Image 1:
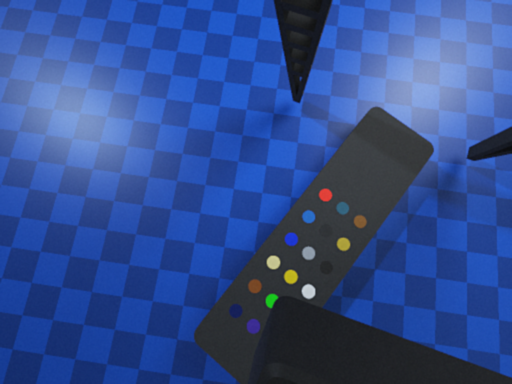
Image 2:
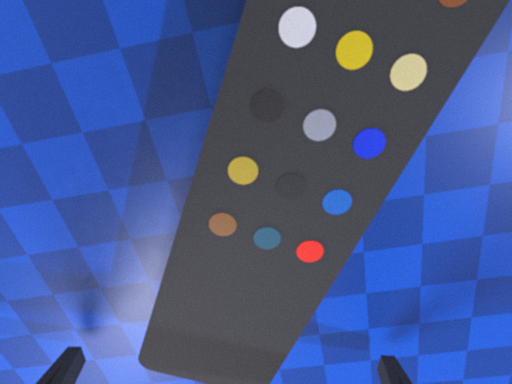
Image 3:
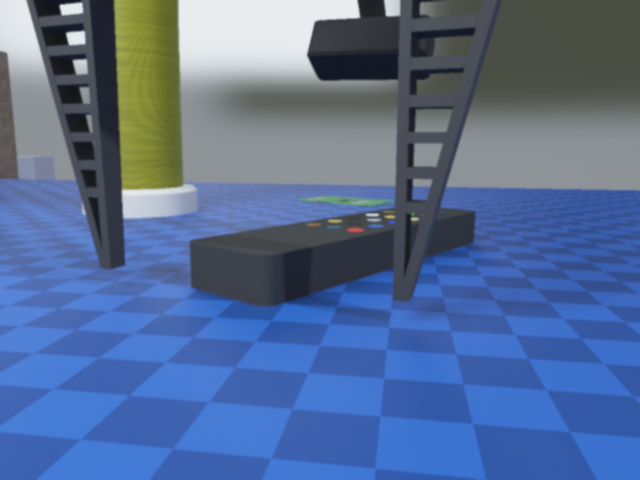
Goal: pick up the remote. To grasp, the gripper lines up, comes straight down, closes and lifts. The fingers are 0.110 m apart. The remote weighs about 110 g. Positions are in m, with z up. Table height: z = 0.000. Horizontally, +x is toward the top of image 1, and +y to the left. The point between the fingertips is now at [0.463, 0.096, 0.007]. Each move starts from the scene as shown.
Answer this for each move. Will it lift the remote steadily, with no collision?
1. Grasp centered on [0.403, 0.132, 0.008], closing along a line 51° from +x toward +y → Yes.
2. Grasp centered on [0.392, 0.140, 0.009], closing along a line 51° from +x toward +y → Yes.
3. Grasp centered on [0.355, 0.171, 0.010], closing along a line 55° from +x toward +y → Yes.
